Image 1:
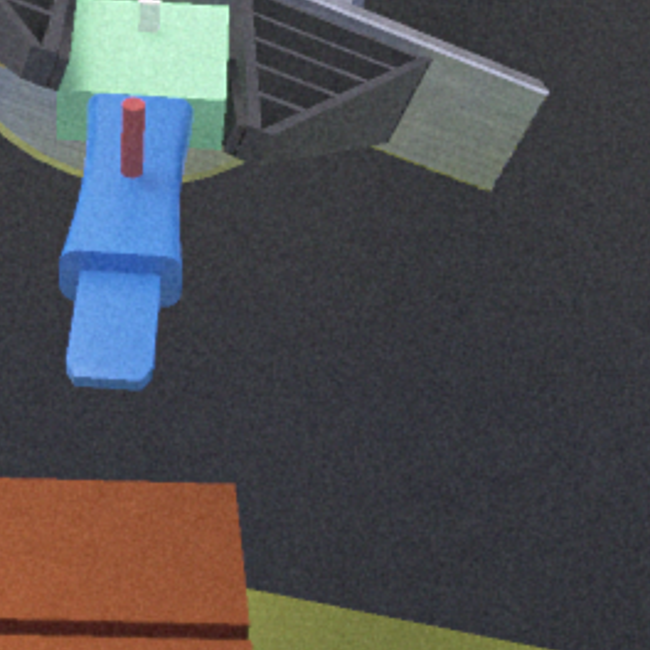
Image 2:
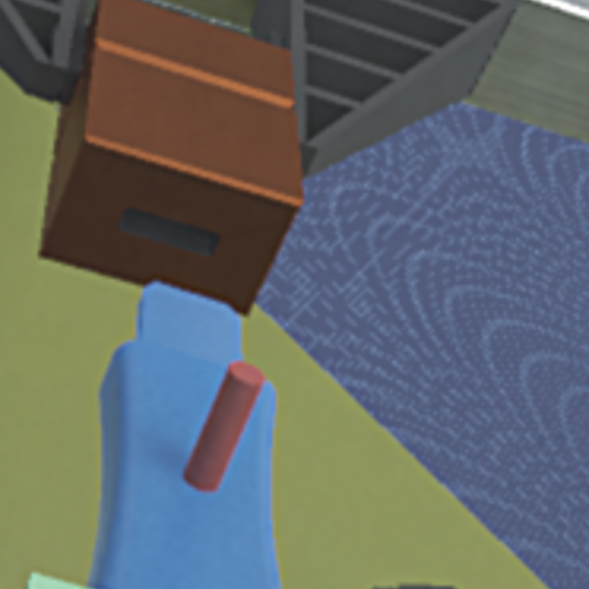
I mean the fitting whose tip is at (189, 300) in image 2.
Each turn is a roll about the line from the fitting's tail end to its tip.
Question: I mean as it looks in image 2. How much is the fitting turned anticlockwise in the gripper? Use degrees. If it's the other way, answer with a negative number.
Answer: -19
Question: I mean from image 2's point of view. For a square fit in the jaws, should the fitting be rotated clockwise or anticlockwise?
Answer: Anticlockwise
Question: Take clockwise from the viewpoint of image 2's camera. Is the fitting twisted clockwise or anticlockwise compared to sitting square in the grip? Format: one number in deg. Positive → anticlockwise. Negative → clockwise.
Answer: -19
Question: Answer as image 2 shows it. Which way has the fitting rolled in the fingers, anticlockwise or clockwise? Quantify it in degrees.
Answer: 19° clockwise
